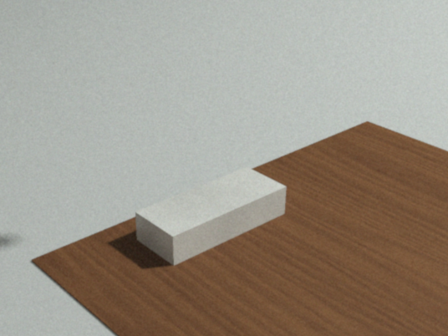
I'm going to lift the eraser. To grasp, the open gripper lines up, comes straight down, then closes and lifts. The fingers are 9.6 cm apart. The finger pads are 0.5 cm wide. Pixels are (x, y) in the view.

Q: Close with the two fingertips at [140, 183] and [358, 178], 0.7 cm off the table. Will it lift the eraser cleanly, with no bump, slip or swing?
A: No.
